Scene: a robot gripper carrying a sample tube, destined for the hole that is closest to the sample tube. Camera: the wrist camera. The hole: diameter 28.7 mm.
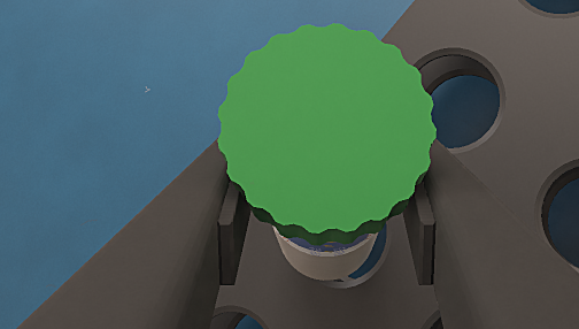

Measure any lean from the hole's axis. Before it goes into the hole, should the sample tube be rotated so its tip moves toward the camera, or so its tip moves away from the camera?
It should be rotated so its tip moves toward the camera.

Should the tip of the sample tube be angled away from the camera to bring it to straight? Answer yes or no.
no

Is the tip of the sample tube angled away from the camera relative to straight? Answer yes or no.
yes

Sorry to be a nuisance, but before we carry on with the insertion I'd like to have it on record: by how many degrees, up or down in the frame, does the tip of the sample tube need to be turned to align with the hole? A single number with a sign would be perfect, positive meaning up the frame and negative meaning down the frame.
+9.3°

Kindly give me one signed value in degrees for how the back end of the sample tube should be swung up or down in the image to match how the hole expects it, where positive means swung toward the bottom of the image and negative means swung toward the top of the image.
+9.3°

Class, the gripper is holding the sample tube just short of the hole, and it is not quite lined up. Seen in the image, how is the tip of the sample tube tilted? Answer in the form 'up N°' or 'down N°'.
down 9.3°
